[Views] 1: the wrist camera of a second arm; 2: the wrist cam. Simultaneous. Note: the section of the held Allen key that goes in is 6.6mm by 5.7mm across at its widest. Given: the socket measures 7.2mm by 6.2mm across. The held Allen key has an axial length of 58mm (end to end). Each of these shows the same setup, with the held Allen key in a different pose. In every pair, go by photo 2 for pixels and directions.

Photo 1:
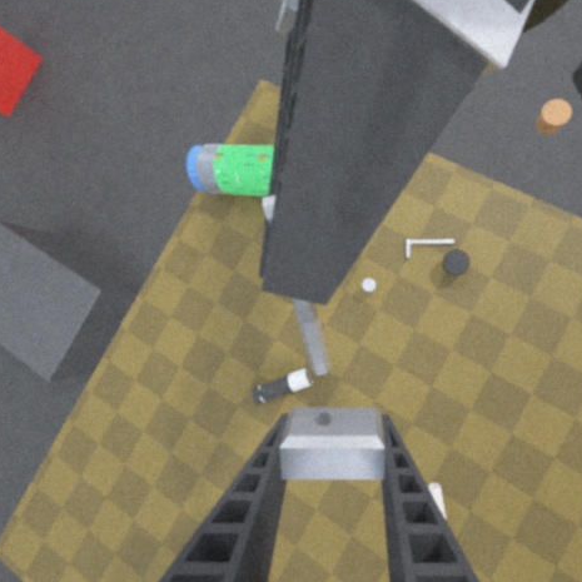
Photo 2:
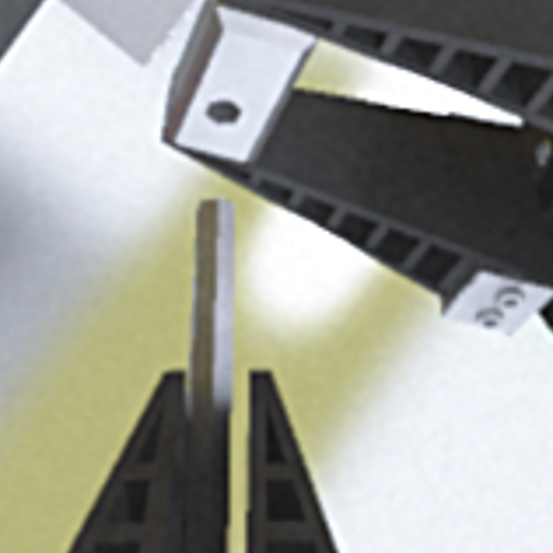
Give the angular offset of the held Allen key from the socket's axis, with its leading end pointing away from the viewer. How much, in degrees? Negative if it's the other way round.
-11

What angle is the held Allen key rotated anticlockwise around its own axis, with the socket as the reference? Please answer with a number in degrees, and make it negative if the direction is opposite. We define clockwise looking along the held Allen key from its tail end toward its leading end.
8

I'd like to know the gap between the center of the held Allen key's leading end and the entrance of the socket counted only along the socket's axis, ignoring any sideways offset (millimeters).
20.3

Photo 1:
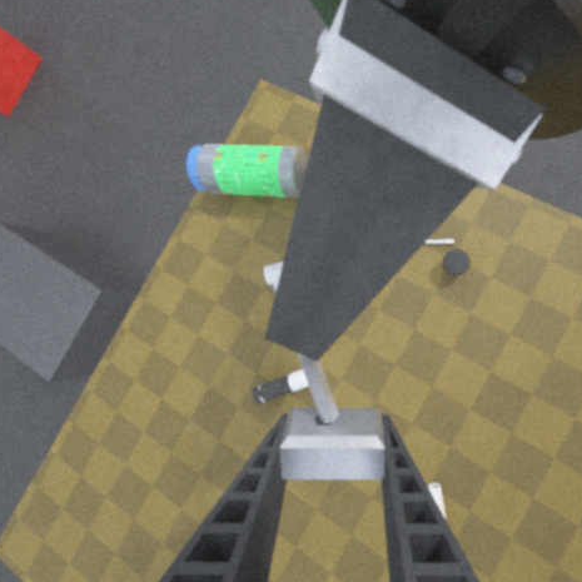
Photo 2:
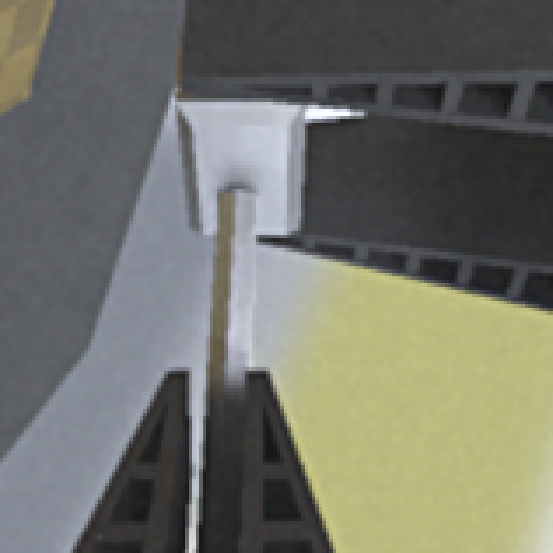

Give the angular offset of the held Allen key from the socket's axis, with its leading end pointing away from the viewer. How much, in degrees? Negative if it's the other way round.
-17

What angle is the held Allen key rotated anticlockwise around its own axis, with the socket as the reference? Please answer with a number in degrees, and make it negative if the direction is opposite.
3

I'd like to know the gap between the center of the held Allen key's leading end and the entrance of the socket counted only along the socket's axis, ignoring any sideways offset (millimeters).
0.9

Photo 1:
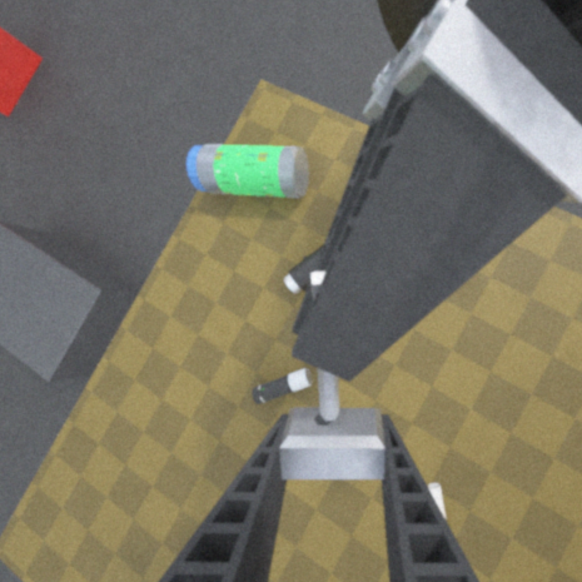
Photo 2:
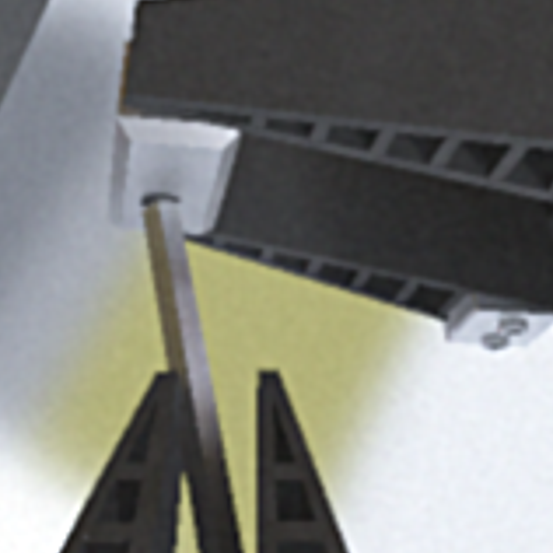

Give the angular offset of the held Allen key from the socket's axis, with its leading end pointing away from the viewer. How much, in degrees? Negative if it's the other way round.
0

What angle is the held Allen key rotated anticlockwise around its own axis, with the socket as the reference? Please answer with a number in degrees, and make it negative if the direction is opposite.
10

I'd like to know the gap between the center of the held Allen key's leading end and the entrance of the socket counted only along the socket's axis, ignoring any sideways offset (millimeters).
2.2

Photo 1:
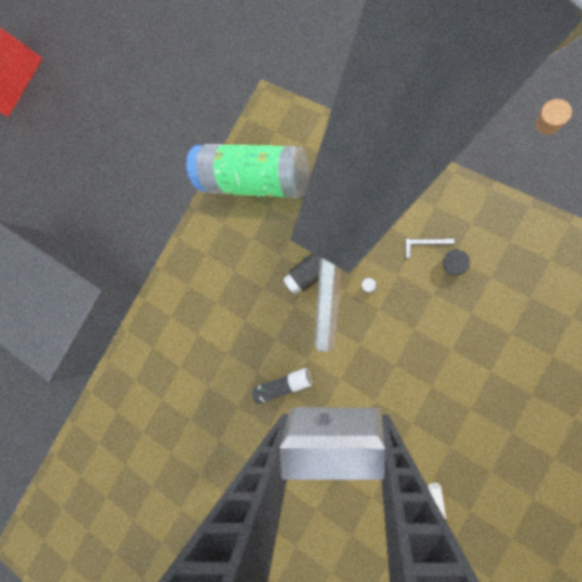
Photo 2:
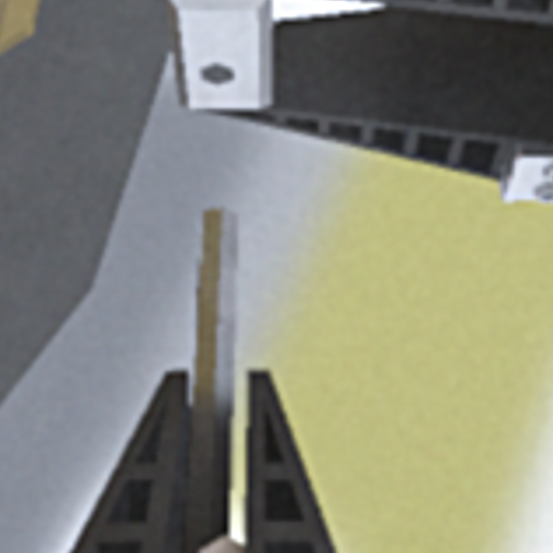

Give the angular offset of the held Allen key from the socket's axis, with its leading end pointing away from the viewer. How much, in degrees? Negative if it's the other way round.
5

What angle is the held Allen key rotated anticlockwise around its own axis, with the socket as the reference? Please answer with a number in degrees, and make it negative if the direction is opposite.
-11

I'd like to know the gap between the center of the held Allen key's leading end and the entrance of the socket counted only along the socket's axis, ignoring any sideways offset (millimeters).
29.5

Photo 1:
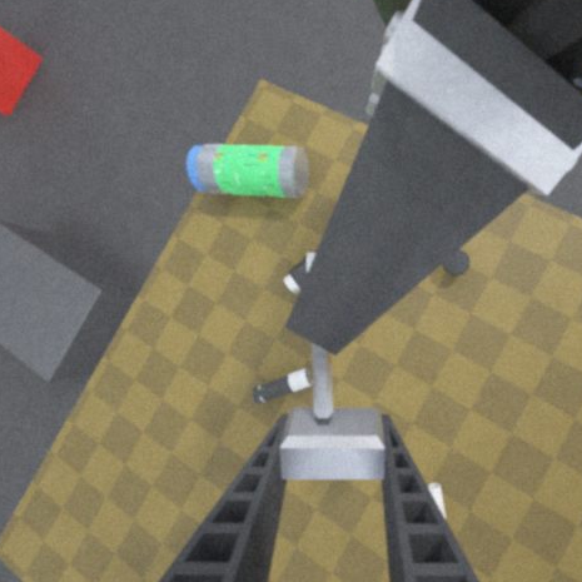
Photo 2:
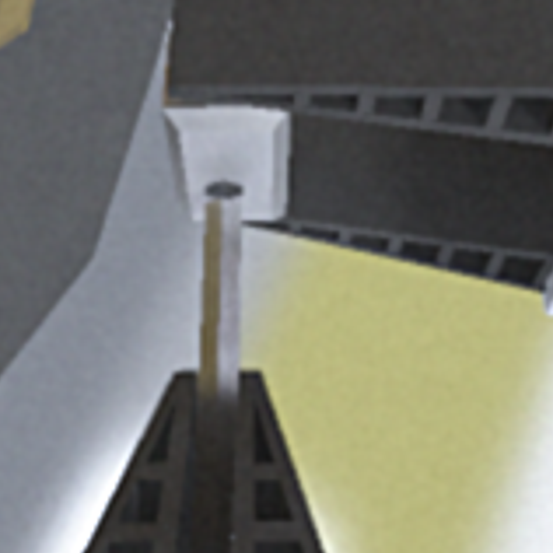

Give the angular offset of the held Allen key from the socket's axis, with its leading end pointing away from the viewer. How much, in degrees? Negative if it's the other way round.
0

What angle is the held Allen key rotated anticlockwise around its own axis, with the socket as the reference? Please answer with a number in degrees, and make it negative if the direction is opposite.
0

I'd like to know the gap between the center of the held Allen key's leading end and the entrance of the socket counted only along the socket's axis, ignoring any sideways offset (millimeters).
2.6

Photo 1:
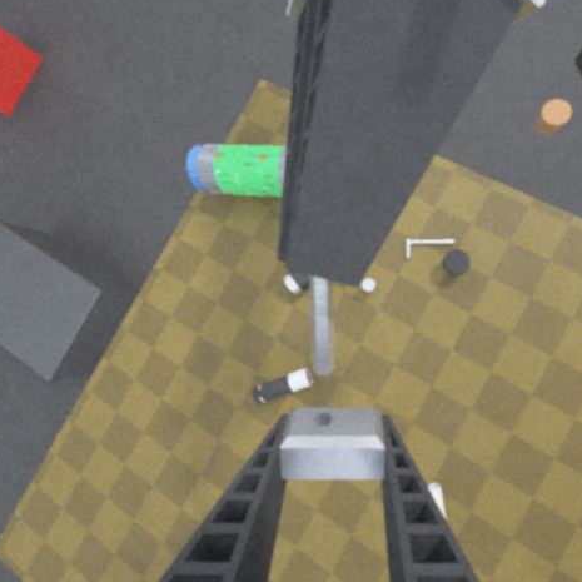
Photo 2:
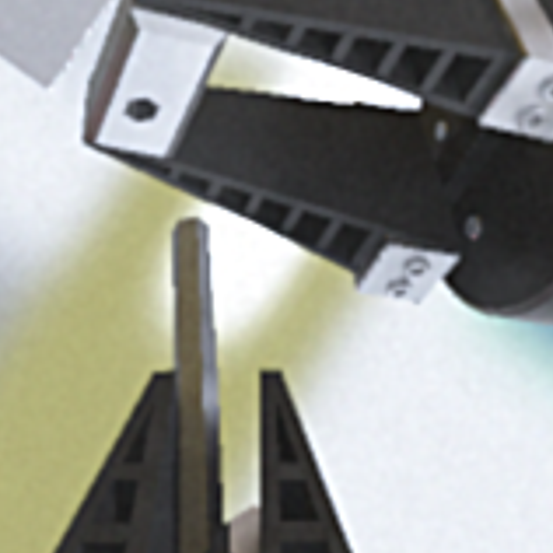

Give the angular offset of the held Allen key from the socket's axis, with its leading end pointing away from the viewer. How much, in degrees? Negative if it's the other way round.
0

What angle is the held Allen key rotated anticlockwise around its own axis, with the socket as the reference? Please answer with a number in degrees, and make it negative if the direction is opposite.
1

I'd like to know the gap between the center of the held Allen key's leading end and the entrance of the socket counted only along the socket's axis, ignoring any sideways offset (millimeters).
25.9
